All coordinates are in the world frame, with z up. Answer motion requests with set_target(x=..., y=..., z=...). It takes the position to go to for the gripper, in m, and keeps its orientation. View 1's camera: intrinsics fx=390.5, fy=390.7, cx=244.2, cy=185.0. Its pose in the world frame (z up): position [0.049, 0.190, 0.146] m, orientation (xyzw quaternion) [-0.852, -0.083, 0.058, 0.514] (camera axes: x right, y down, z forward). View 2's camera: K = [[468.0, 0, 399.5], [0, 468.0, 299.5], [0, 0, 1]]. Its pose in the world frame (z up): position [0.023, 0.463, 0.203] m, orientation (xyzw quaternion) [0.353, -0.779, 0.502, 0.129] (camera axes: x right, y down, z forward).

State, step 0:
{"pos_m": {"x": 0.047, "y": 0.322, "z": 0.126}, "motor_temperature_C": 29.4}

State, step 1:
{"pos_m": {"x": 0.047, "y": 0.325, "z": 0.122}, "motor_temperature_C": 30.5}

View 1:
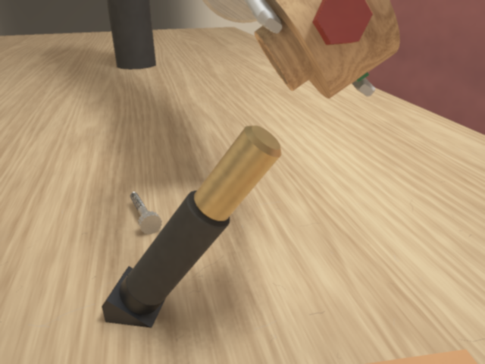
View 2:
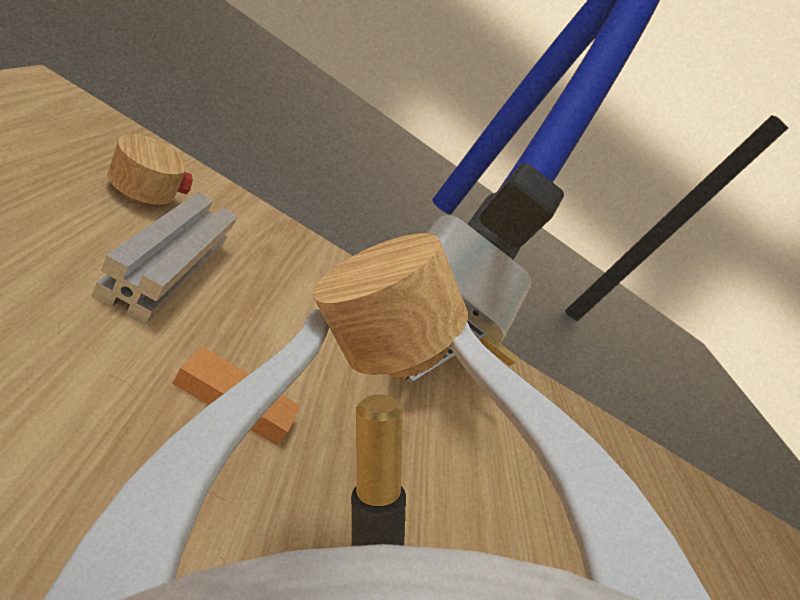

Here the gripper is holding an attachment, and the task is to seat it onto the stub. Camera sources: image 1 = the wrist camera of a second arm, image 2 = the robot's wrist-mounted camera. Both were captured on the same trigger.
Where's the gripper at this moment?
{"x": 0.047, "y": 0.325, "z": 0.122}

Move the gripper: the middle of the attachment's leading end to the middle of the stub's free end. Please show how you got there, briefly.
Now at {"x": 0.047, "y": 0.325, "z": 0.122}
Move by {"x": -0.002, "y": -0.002, "z": -0.027}
x: 0.047 - 0.002 = 0.045
y: 0.325 - 0.002 = 0.323
z: 0.122 - 0.027 = 0.095
=> set_target(x=0.045, y=0.323, z=0.095)

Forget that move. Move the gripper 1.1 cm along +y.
set_target(x=0.047, y=0.336, z=0.122)

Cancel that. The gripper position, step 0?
{"x": 0.047, "y": 0.322, "z": 0.126}
